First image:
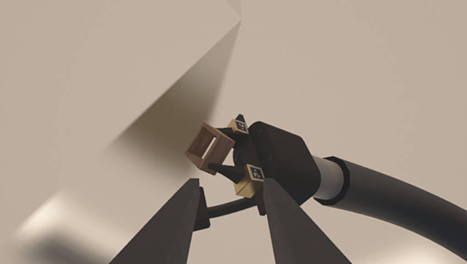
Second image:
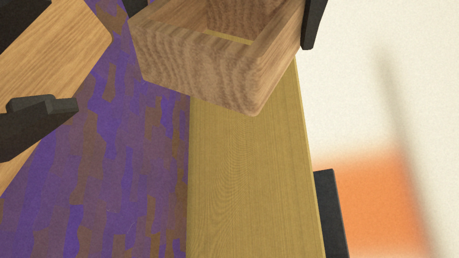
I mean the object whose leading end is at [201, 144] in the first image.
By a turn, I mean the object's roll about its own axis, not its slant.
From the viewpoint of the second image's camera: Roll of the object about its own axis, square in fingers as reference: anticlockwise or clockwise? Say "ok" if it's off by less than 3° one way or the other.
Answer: clockwise
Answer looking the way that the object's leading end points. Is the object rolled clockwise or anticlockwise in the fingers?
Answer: clockwise
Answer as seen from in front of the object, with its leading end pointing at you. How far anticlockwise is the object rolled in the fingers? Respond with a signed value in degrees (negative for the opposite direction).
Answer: 28
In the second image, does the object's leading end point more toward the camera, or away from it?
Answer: away
